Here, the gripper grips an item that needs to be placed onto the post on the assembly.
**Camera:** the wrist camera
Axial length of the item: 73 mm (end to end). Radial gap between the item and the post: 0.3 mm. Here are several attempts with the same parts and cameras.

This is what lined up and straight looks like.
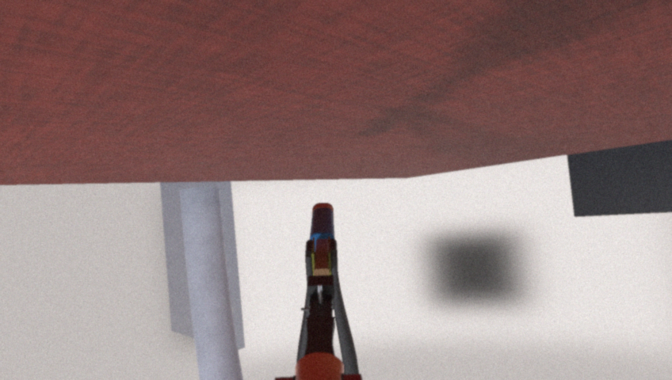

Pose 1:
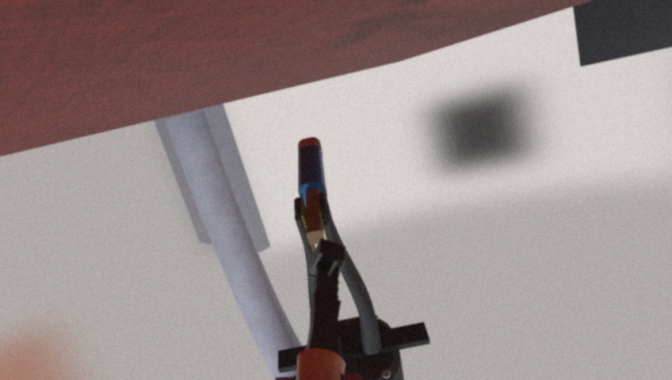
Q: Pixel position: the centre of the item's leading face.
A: x=328, y=251
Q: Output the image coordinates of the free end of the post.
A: x=315, y=237

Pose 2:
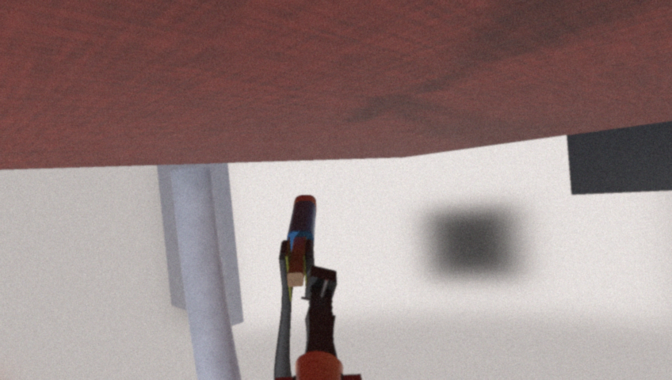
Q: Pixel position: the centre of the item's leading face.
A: x=321, y=278
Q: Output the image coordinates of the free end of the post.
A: x=295, y=279

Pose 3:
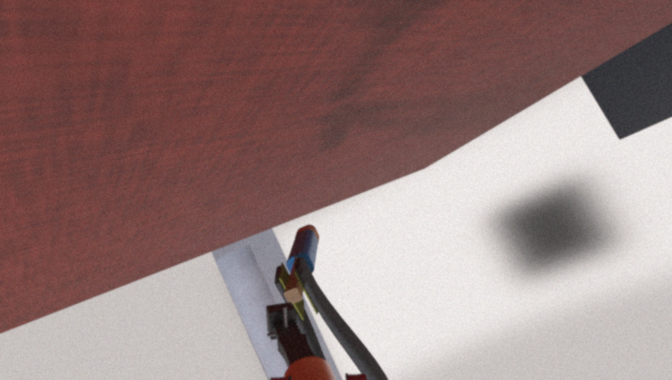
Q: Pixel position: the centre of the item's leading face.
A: x=279, y=316
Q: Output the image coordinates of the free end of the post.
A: x=292, y=296

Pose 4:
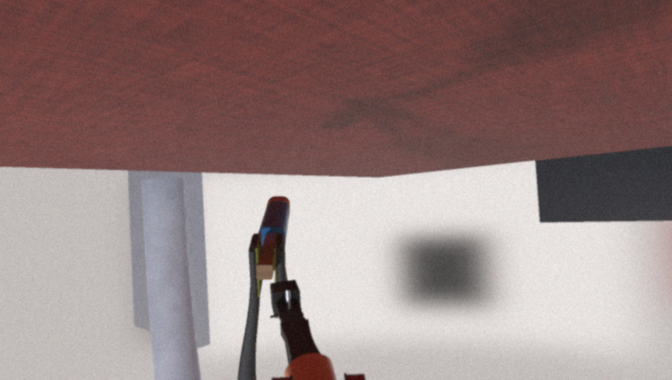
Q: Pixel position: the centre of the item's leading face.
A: x=283, y=292
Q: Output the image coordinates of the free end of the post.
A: x=264, y=272

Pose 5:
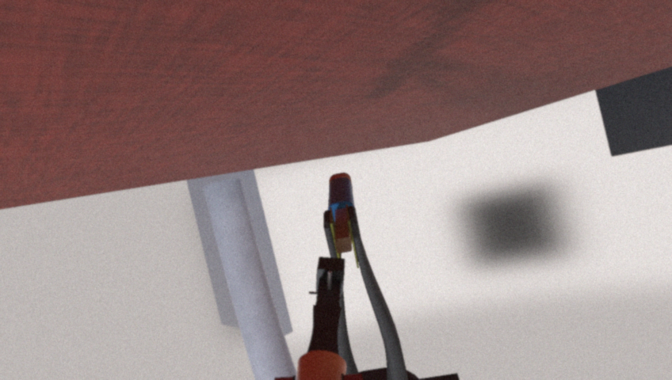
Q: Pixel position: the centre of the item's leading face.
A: x=331, y=268
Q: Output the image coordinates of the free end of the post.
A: x=343, y=245

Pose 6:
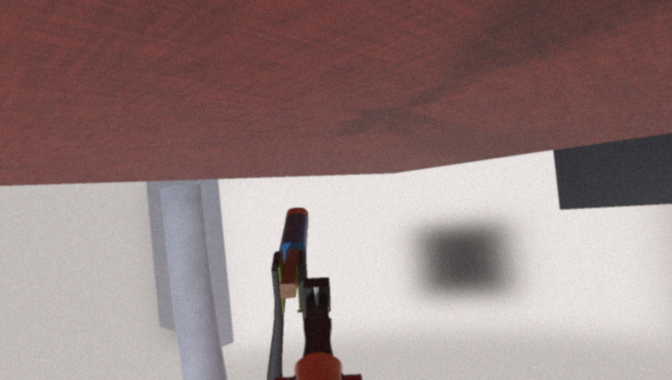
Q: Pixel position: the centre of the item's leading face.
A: x=316, y=289
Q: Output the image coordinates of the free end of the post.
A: x=288, y=291
